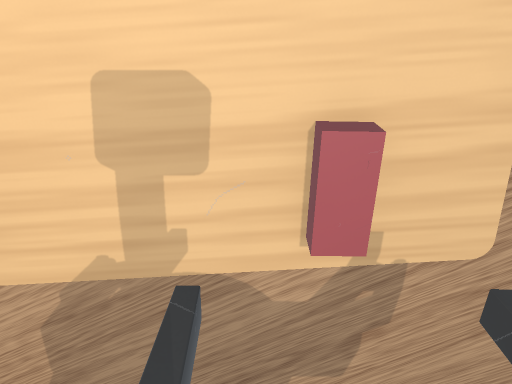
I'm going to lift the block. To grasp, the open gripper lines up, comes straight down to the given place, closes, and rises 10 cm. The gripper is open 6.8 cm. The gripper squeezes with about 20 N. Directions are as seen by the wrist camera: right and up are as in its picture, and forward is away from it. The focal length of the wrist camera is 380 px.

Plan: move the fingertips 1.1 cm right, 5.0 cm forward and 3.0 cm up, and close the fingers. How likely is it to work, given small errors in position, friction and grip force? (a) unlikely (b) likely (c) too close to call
b

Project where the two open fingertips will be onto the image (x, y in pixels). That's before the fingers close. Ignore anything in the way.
(250, 183) and (434, 186)

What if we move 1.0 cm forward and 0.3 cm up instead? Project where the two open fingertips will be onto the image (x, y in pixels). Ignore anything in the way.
(206, 280) and (460, 284)

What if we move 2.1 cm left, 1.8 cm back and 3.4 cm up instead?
(77, 151) and (434, 157)

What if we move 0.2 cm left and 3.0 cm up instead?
(191, 175) and (475, 180)

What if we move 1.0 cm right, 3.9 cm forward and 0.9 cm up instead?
(247, 242) and (446, 245)
